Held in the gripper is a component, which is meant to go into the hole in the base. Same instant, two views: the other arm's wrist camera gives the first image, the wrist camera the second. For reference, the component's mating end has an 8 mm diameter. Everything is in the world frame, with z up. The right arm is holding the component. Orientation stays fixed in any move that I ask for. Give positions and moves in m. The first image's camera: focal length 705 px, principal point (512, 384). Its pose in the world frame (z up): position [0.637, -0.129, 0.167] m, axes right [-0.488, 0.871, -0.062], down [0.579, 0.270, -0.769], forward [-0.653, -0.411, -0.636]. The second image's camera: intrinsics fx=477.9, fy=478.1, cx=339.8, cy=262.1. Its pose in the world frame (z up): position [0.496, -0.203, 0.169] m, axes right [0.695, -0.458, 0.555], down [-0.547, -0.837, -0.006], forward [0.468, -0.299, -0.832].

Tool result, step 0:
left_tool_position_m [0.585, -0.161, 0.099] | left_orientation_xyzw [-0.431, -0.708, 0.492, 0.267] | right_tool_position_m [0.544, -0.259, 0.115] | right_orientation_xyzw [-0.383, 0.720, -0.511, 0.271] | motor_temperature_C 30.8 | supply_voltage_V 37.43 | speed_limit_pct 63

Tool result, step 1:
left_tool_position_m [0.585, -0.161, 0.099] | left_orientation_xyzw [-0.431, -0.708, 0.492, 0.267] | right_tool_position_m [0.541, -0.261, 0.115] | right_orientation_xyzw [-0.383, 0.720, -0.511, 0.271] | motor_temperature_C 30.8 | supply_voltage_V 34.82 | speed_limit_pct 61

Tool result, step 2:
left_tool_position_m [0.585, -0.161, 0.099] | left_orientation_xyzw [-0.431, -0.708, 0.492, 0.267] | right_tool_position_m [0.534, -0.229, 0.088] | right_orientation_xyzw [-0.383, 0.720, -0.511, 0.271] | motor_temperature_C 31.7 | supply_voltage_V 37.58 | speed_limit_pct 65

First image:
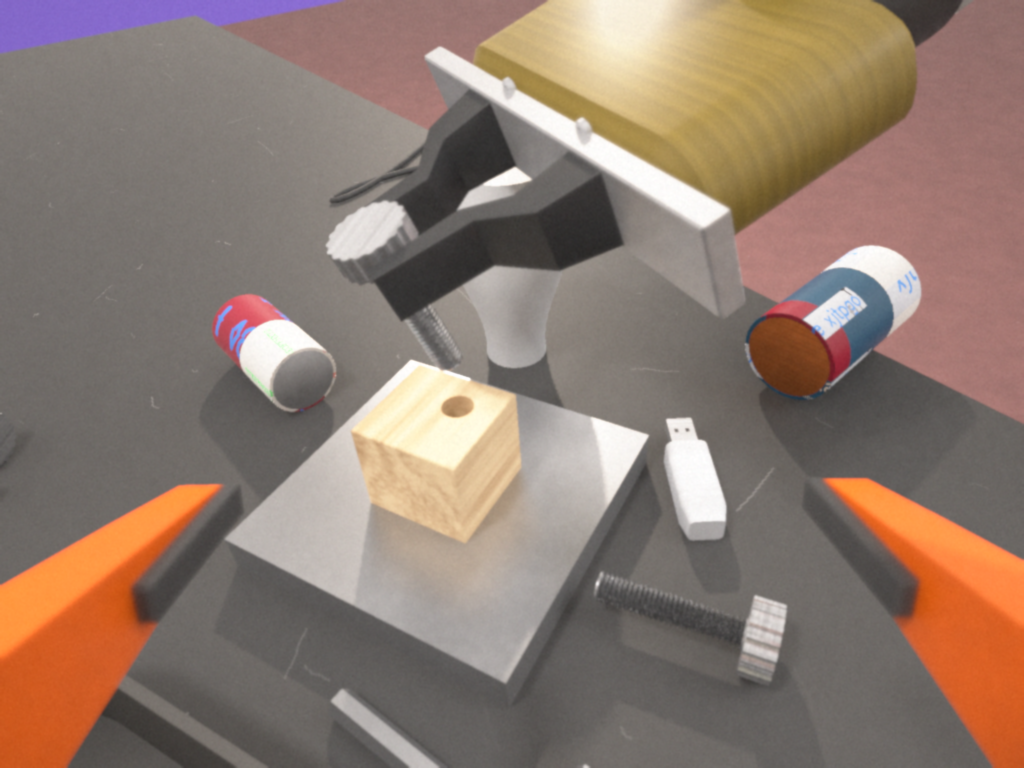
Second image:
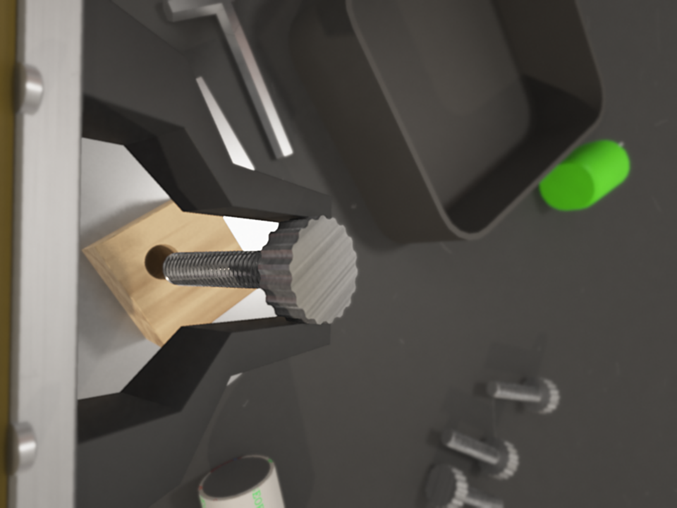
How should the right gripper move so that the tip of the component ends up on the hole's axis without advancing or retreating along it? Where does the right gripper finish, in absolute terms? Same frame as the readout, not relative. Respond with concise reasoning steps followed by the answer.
Now at [0.534, -0.229, 0.088]
Move by [0.001, 0.001, 0.000]
x: 0.534 + 0.001 = 0.535
y: -0.229 + 0.001 = -0.228
z: 0.088 + 0.000 = 0.088
=> [0.535, -0.228, 0.088]
